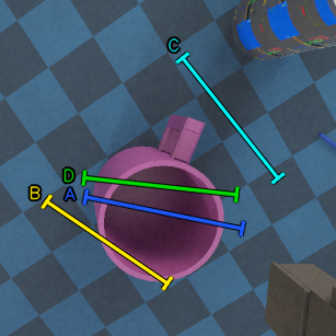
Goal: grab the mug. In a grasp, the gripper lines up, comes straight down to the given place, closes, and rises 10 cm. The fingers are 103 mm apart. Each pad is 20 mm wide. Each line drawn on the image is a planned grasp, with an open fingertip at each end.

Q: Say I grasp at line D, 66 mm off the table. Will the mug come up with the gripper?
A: Yes
